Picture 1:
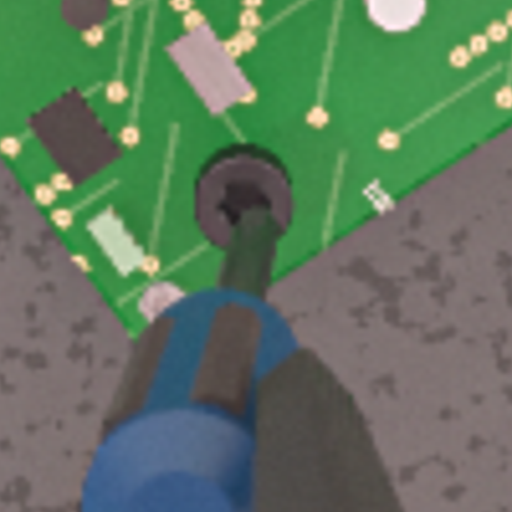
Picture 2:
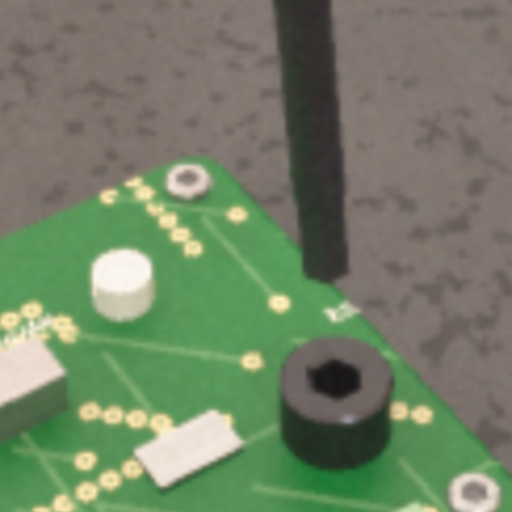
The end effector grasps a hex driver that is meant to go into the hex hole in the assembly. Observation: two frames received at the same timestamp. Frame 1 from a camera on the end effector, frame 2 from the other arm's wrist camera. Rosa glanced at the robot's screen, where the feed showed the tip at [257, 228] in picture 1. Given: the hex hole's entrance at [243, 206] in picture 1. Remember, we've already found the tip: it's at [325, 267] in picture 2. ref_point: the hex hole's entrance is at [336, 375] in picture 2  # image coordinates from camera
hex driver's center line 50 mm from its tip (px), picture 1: [224, 351]
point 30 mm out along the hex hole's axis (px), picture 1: [244, 287]
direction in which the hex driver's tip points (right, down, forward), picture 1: [0.07, -0.12, 0.99]
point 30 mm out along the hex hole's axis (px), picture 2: [338, 131]
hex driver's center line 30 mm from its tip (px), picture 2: [303, 22]
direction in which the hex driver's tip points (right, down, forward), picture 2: [0.07, 0.81, 0.59]
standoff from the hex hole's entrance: 12.6 mm
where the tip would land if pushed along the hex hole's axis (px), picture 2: [325, 364]
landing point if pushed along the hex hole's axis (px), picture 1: [256, 197]
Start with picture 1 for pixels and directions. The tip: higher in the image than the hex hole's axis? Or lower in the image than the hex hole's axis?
higher
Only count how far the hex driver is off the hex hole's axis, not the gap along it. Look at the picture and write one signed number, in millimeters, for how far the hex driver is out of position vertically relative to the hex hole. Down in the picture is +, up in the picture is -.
-1.1 mm
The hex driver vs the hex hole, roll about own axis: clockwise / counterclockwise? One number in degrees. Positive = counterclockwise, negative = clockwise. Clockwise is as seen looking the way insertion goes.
0
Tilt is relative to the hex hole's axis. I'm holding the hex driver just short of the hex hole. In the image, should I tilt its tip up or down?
Up
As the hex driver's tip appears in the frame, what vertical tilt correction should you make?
Tip tilted up
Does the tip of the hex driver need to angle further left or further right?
Further left
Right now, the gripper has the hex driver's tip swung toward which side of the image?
Right
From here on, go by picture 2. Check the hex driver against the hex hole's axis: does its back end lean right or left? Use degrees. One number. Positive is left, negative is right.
4
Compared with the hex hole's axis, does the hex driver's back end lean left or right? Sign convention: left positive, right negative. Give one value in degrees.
4
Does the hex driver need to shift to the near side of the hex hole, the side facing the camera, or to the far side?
near
